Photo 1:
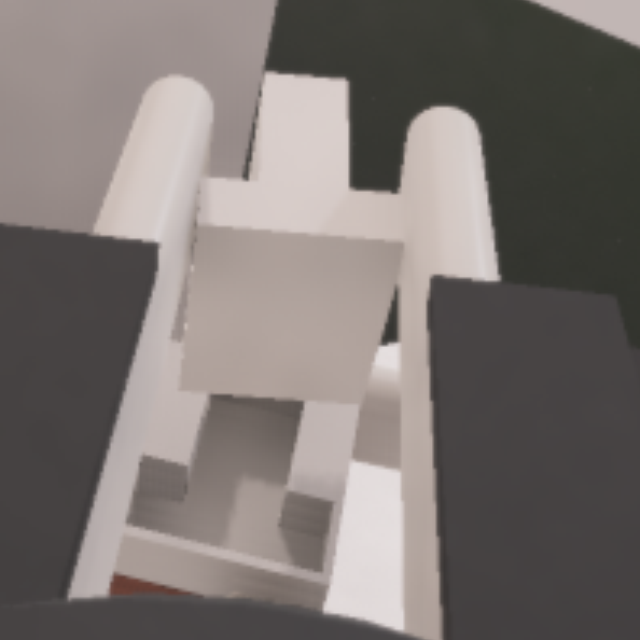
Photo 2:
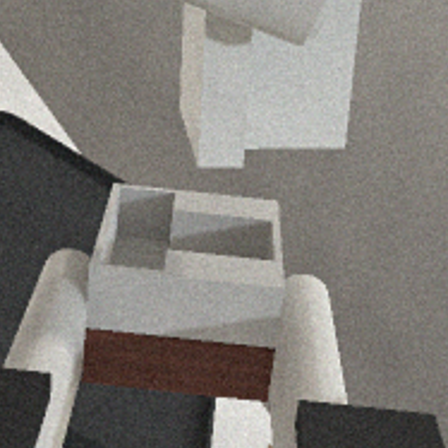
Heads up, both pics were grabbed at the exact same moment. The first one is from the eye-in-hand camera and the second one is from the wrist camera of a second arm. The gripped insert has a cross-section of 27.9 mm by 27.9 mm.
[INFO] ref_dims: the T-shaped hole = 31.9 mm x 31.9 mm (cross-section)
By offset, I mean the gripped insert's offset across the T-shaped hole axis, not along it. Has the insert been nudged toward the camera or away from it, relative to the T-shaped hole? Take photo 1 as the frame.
Away from it

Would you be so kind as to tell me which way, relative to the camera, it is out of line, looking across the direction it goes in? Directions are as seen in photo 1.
Away from the camera

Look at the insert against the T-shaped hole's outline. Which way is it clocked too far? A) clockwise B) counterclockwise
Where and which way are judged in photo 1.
B

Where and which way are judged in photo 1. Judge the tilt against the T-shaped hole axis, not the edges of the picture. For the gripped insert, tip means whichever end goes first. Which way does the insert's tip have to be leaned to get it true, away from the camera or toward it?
Toward
